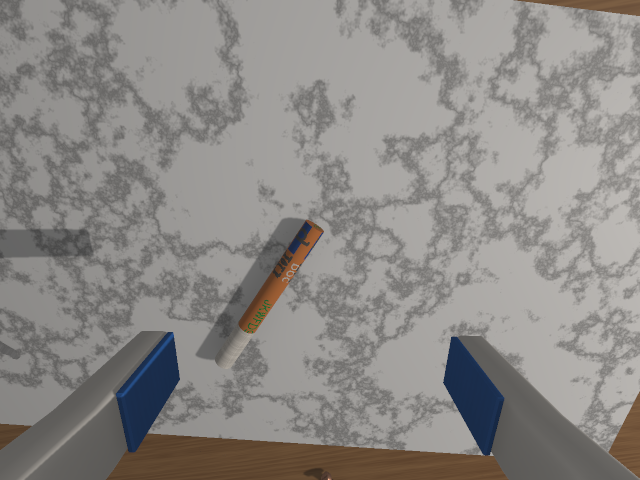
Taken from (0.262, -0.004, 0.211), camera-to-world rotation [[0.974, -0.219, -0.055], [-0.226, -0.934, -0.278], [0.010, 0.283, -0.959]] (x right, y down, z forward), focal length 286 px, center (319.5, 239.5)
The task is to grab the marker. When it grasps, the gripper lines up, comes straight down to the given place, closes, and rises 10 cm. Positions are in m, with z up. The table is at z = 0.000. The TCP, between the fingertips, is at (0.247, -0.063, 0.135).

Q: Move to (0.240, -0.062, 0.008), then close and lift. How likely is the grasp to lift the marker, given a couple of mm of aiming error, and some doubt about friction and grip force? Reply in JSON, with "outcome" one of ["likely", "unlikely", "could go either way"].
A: {"outcome": "could go either way"}
